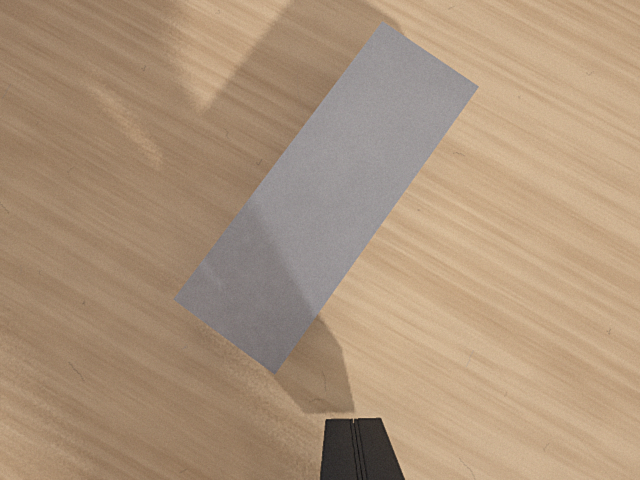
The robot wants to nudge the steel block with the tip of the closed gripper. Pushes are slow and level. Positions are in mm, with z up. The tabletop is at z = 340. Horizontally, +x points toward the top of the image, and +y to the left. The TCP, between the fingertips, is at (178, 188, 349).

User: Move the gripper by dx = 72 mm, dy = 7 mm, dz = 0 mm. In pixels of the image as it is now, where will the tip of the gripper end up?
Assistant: (326, 177)

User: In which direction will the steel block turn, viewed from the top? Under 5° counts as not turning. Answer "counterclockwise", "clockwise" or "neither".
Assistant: clockwise

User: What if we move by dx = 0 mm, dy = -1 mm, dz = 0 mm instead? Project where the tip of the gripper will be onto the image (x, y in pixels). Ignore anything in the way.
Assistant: (356, 439)
